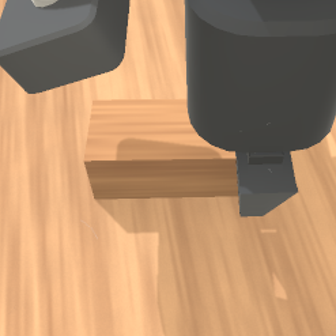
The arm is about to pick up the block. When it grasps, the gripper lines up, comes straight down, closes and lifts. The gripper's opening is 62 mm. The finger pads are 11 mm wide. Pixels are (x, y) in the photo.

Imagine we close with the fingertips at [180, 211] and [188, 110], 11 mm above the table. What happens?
It's held firmly, and lifts cleanly.
